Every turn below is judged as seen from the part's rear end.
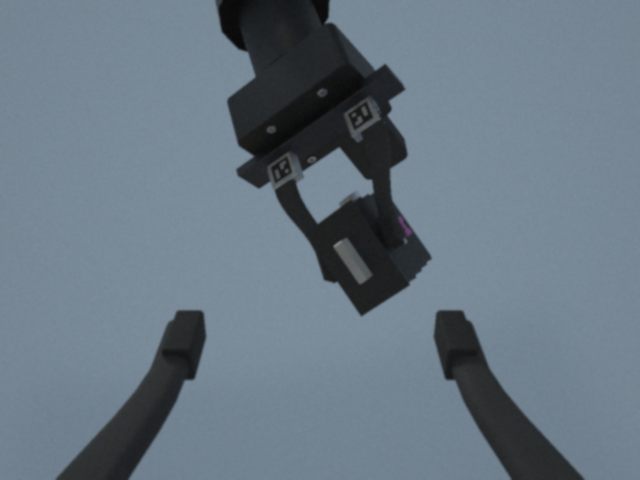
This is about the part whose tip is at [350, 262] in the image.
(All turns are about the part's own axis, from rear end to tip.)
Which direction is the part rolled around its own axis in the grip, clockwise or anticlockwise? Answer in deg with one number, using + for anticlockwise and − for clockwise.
-4.2
